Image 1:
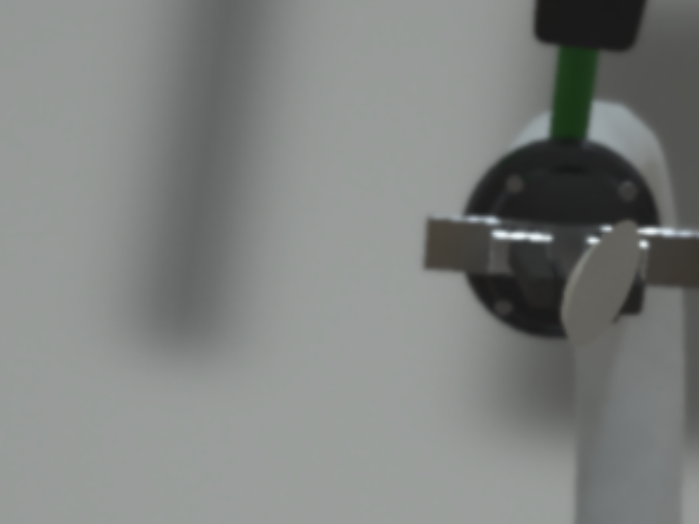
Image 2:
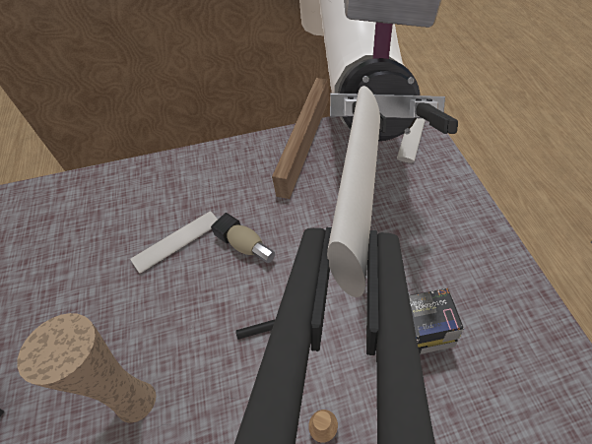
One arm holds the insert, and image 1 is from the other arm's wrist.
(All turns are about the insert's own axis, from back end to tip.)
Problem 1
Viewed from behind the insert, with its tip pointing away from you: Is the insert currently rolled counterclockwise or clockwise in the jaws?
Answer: Counterclockwise

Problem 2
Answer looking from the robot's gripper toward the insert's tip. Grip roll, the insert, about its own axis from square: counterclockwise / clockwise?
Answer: Counterclockwise

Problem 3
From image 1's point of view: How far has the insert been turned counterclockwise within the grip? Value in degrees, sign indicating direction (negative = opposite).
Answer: -18

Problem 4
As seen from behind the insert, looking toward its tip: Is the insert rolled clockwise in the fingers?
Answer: No

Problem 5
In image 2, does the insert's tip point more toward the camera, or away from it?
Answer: Away
